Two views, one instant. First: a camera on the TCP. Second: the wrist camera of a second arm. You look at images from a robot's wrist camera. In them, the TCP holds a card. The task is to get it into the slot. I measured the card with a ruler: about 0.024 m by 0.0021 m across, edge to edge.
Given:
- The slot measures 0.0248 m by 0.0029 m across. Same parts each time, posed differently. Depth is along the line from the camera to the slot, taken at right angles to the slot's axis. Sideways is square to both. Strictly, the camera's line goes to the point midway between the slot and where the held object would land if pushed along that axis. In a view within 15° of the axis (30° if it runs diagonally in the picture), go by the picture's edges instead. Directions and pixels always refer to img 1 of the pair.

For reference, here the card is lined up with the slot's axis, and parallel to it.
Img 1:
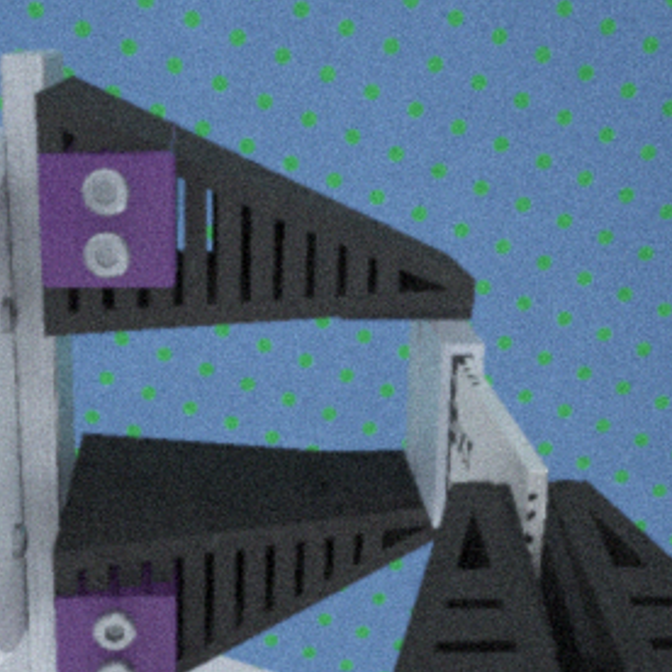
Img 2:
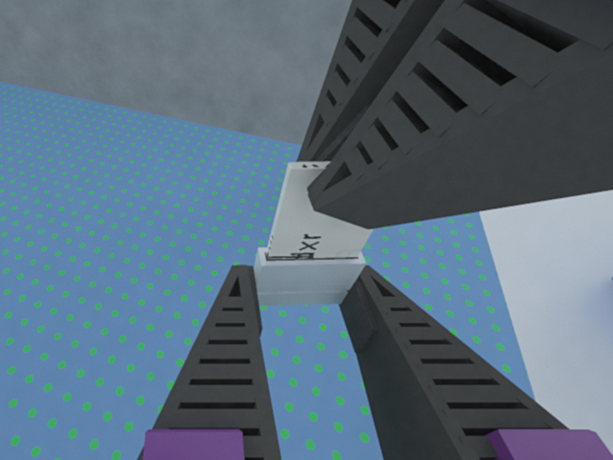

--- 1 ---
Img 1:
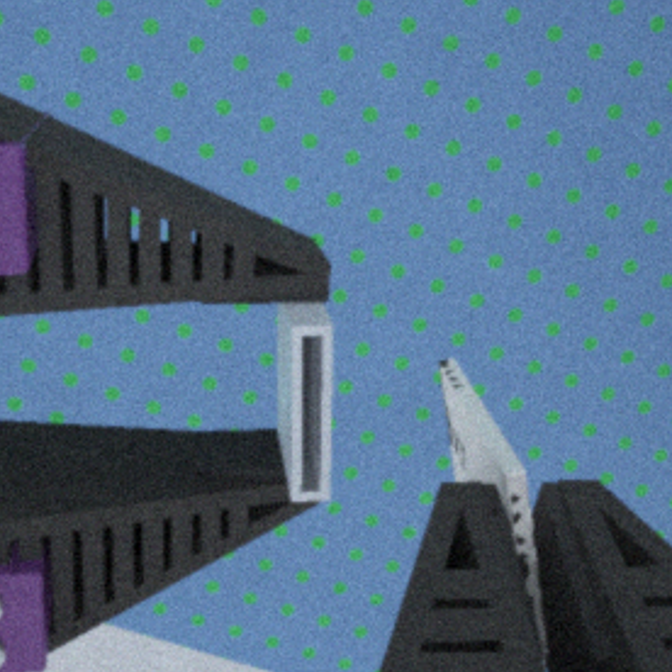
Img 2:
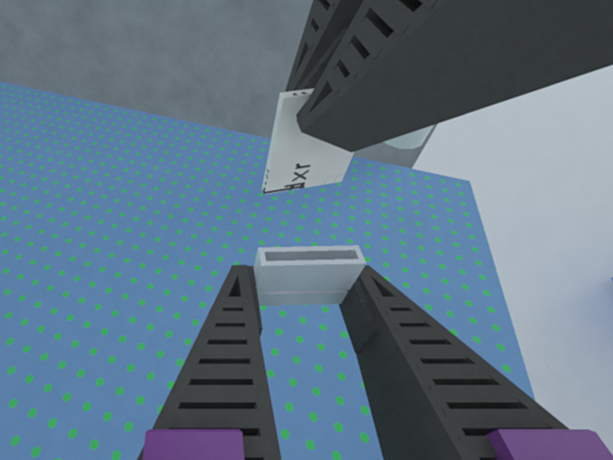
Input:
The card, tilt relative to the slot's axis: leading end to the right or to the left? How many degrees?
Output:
right, 2 degrees
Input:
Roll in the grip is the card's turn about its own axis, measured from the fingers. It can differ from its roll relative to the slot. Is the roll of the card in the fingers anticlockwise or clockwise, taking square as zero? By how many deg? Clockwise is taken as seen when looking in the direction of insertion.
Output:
anticlockwise, 10 degrees
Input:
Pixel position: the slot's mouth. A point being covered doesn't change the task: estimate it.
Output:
(311, 415)
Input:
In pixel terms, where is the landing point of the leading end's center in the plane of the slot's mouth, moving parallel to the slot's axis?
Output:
(443, 416)
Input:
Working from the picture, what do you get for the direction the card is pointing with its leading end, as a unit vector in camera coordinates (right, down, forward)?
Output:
[-0.01, -0.25, 0.97]

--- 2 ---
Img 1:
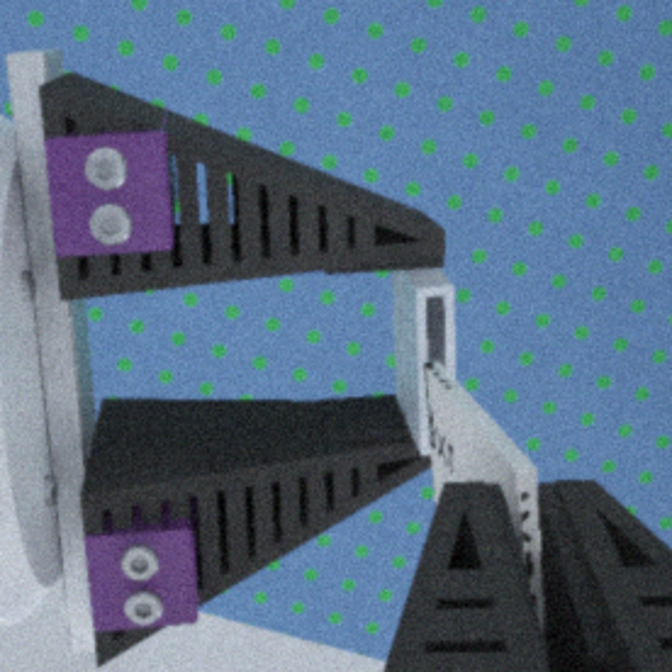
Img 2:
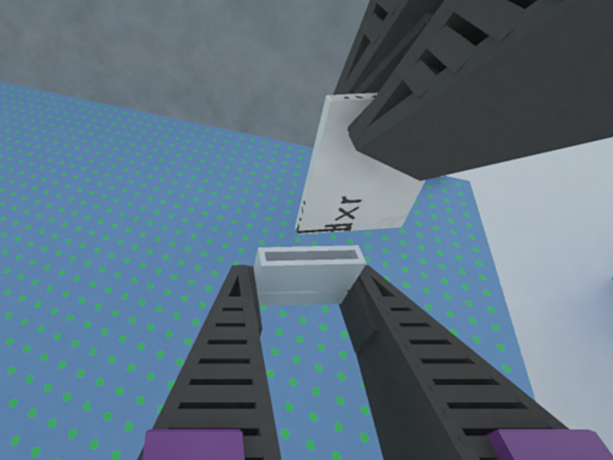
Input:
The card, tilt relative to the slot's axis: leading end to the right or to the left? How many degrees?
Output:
left, 6 degrees
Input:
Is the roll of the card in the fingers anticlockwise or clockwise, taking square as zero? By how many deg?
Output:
anticlockwise, 7 degrees
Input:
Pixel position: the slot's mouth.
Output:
(436, 372)
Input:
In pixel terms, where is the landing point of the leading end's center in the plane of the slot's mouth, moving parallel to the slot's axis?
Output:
(415, 396)
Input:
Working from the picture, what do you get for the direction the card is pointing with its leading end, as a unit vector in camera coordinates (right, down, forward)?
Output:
[-0.11, -0.23, 0.97]

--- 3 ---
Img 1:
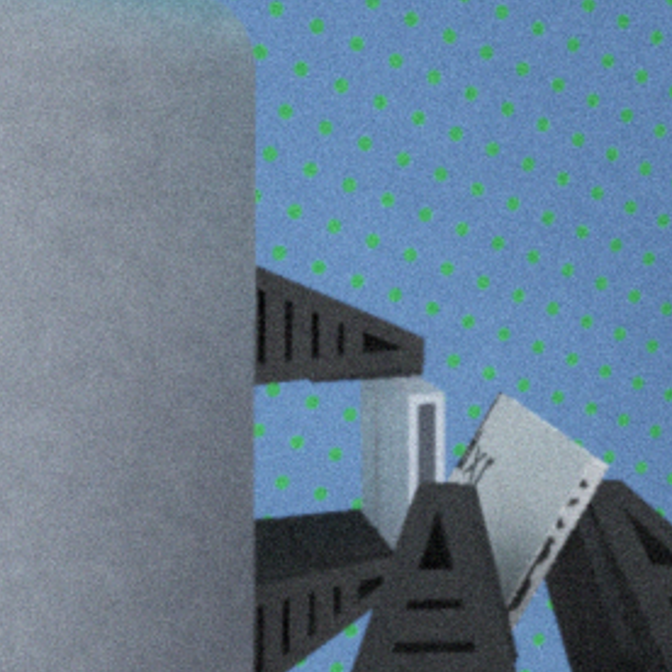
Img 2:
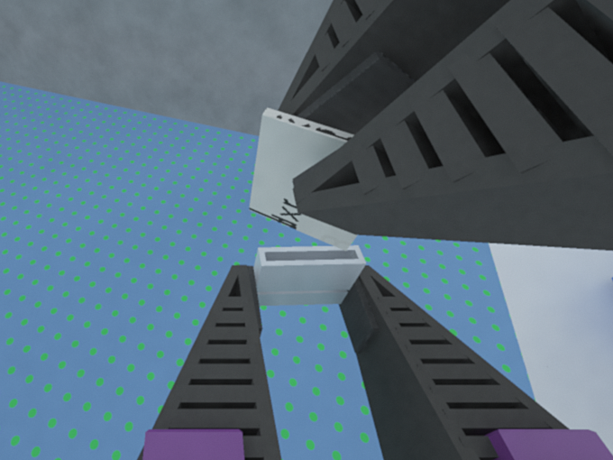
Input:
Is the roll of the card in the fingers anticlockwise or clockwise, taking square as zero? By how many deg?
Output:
clockwise, 30 degrees
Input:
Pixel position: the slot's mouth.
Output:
(426, 481)
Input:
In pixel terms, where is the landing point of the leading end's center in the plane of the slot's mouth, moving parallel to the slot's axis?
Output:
(426, 440)
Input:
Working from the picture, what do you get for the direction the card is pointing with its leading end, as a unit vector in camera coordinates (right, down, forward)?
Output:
[-0.03, -0.06, 1.00]
